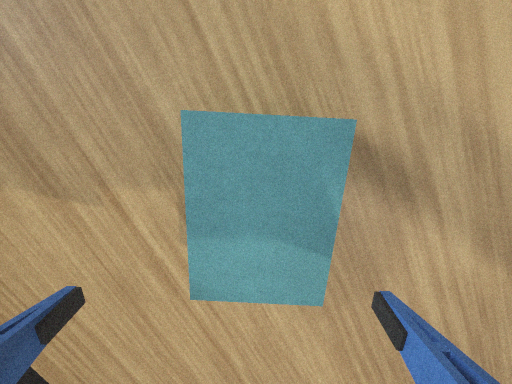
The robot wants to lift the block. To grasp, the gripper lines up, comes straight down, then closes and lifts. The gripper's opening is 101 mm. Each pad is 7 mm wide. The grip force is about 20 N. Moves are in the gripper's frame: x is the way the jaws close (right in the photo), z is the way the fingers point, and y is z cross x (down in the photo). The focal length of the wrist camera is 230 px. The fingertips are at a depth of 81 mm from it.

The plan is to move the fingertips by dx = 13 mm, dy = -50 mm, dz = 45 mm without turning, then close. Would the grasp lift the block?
Yes.

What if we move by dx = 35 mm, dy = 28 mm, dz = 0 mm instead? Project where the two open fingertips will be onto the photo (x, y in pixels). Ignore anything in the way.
(191, 354) and (450, 358)

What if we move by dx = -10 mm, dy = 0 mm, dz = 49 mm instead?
(129, 228) and (312, 231)
